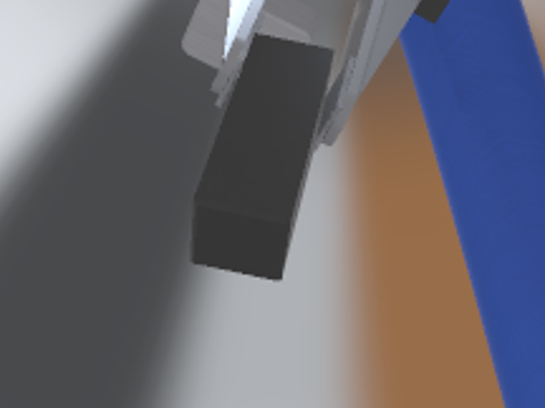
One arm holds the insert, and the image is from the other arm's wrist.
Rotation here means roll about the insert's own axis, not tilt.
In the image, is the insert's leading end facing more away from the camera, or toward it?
toward
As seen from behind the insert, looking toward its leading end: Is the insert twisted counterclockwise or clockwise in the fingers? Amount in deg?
16° clockwise
